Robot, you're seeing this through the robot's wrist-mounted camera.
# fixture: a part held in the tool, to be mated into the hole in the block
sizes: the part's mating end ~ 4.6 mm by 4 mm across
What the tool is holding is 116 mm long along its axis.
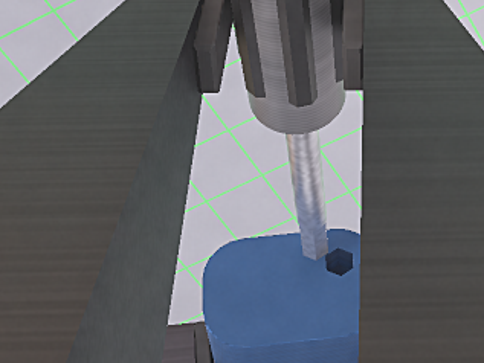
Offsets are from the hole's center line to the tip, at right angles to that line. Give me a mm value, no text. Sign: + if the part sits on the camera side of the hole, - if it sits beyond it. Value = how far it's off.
-1

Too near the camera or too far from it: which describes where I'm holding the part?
Too far from it.

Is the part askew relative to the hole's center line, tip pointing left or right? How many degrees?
right, 1°

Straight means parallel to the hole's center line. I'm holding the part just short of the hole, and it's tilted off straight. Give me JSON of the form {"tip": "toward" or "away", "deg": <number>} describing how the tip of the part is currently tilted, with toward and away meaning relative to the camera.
{"tip": "away", "deg": 2}

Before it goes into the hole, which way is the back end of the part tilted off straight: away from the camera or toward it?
The back end is tilted 2° toward the camera.

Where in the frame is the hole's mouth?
(339, 261)

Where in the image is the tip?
(315, 248)

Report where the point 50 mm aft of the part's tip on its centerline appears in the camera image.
(293, 60)

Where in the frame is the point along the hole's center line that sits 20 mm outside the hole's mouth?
(336, 195)

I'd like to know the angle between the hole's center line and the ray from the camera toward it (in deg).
28°

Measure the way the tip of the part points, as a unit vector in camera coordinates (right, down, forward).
[0.01, 0.65, 0.76]

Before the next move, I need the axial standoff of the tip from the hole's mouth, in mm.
3 mm

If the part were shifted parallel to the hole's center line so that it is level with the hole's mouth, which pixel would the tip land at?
(316, 256)

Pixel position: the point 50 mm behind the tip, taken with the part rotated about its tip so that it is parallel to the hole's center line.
(301, 50)
